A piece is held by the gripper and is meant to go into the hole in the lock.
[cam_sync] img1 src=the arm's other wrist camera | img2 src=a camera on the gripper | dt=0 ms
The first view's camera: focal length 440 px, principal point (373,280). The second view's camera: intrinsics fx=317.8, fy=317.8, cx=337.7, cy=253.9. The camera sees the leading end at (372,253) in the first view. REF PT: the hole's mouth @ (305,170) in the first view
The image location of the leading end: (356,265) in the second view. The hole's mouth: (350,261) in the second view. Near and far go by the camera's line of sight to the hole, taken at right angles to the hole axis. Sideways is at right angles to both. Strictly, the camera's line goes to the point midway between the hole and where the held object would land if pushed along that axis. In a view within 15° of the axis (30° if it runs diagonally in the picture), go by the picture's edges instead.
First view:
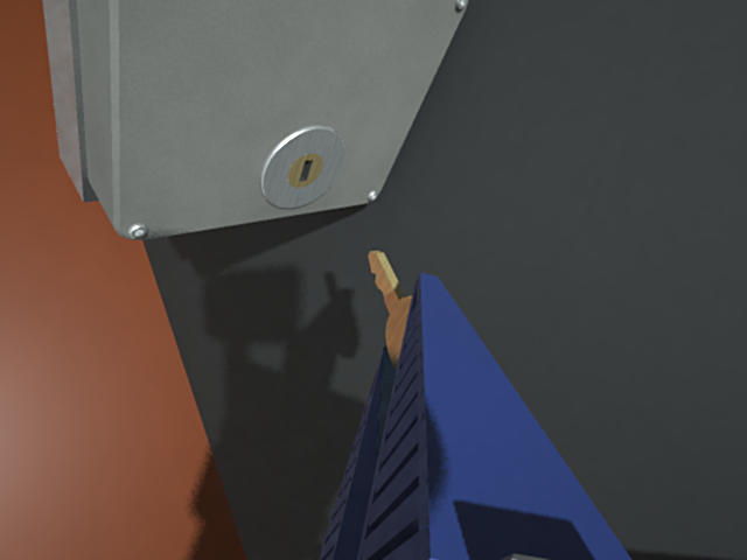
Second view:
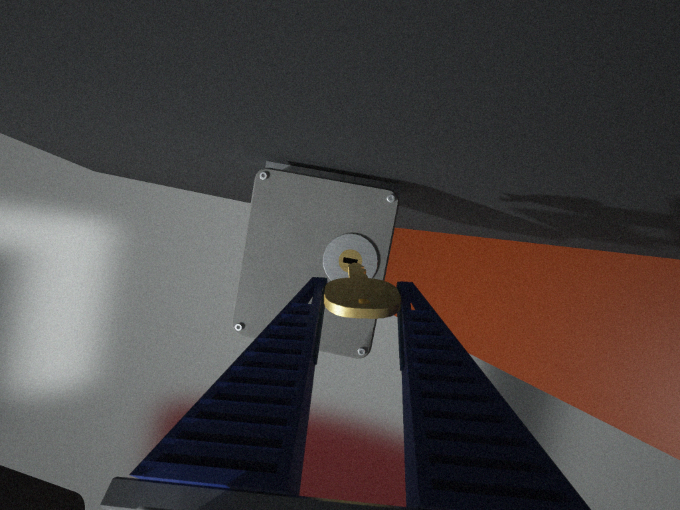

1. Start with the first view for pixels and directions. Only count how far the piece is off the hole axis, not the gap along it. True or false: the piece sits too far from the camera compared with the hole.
True
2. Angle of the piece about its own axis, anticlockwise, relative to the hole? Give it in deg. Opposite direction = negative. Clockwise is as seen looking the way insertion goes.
+8
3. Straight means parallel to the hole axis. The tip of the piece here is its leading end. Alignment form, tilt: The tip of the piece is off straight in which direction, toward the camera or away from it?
The tip is off straight by 6° away from the camera.
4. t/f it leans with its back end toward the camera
true
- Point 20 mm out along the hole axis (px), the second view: (349,264)
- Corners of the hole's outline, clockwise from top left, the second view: (343,256), (358,259), (356,265), (342,262)
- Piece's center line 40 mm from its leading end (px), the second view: (363,304)
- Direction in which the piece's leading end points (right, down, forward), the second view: [-0.01, -0.30, 0.95]
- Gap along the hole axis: 37.2 mm
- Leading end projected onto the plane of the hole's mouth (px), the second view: (356,259)
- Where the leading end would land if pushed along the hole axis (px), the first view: (307,178)
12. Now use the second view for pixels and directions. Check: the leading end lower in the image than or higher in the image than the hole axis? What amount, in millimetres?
Higher, 1.0 mm
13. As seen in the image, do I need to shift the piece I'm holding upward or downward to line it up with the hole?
downward
